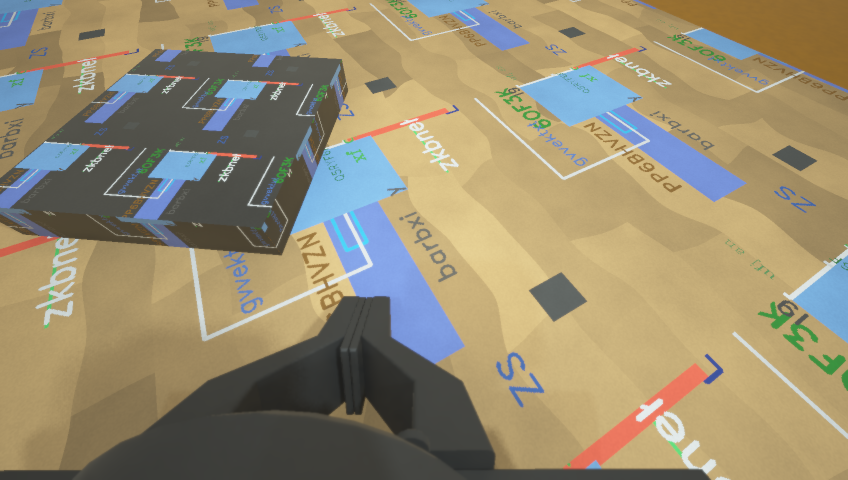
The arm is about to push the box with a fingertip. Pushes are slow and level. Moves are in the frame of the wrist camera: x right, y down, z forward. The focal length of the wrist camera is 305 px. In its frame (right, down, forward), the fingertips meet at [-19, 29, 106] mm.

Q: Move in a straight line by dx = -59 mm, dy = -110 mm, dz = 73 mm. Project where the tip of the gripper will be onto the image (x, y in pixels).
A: [290, 102]

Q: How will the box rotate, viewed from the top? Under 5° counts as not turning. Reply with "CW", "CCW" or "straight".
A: CCW

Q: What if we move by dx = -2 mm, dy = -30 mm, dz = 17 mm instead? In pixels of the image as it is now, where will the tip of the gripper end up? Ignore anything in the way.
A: [371, 239]
